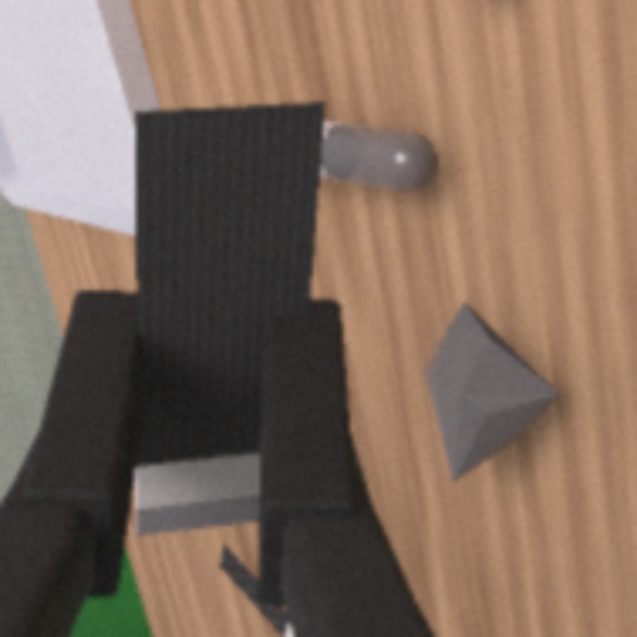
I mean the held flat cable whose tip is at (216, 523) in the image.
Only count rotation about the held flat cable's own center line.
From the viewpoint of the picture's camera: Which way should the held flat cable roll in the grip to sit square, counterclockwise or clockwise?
clockwise
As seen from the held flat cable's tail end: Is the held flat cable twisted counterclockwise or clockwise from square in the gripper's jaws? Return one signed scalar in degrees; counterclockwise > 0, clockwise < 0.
+13.5
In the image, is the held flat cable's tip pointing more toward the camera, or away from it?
away
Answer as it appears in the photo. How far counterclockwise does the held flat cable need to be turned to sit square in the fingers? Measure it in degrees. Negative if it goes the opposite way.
-13.5
